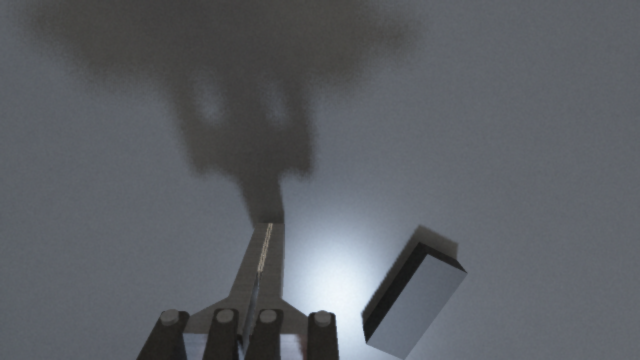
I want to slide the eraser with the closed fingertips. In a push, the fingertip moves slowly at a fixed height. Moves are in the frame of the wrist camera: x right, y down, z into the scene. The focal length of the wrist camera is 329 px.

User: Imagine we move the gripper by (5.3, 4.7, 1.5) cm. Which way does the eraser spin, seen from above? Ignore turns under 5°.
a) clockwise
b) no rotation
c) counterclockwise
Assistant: c

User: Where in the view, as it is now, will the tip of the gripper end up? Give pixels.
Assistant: (384, 328)

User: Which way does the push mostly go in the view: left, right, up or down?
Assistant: right

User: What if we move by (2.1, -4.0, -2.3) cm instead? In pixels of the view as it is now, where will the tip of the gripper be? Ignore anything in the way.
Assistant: (319, 139)

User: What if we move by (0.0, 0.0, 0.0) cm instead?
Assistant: (271, 237)

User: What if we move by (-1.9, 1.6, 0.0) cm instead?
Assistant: (228, 274)
